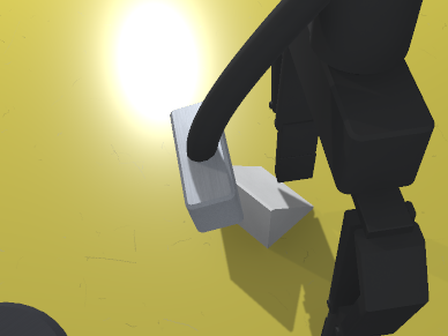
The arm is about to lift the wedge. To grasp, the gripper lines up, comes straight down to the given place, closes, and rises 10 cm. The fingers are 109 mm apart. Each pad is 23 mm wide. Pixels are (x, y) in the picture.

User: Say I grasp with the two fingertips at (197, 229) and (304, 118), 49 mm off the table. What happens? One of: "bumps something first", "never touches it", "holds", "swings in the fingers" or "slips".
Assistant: never touches it
